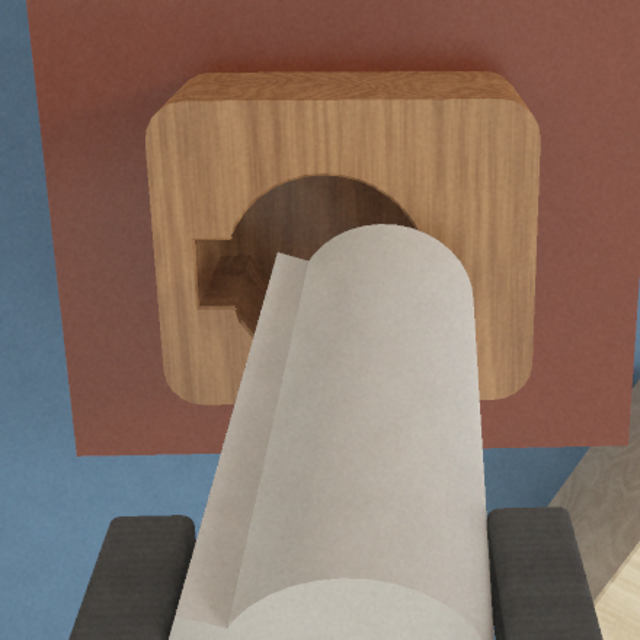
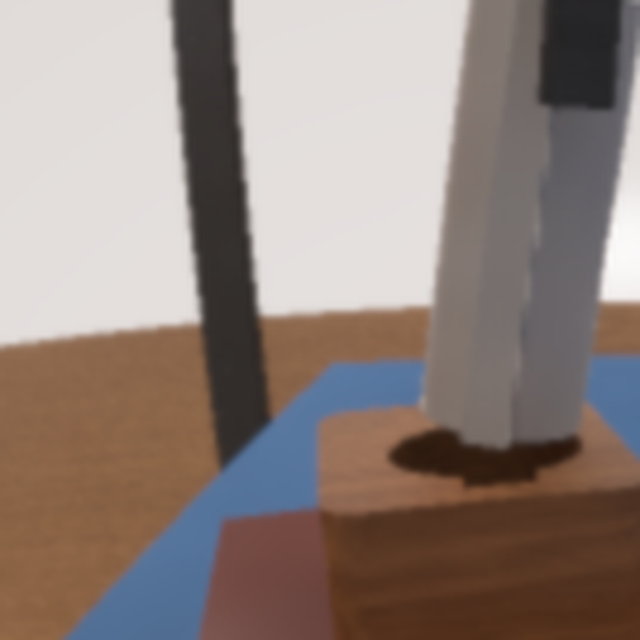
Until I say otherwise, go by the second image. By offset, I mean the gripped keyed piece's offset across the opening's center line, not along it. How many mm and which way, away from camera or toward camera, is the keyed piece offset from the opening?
10.7 mm away from the camera.
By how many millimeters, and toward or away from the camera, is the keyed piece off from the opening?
10.7 mm away from the camera.
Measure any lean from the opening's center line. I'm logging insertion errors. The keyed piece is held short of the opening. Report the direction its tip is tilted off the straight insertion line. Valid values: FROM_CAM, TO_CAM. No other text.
FROM_CAM
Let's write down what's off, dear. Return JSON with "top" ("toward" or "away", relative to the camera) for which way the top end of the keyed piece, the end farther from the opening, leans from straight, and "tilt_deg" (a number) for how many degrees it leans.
{"top": "toward", "tilt_deg": 2}
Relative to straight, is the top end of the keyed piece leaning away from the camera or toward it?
It leans 2 degrees toward the camera.
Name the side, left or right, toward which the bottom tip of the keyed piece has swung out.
left
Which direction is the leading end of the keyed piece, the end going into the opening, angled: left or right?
left
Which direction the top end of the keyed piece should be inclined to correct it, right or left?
It should be inclined to the left.
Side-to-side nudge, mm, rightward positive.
-3.2 mm
